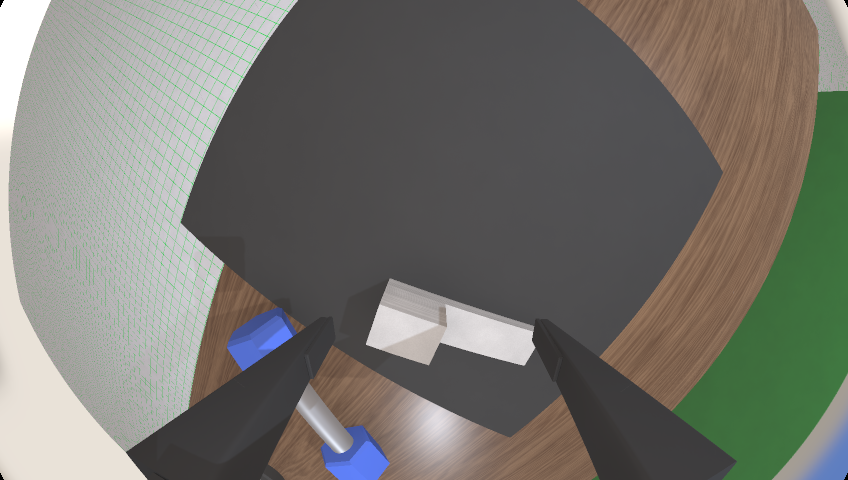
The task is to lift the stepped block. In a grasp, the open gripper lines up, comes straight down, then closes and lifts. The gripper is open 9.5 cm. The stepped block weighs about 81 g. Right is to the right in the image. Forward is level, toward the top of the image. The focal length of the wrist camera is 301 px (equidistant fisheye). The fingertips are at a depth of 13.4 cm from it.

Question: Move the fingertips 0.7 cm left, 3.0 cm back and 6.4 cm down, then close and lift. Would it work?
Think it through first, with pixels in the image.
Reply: Open fingertips: (357, 318) and (491, 320)
Their height above the table: 2.1 cm
Way in: clear.
The fingers overlap it by 2.3 cm from their tips.
Width at the pads: 5.0 cm
Once gripped, the pads press on it about 20° from head-on.
Weight: about 81 g
Center of mass: (436, 325), 2.2 cm horizontally from the middle of where it's gripped
The pads can hold that.
Answer: Yes
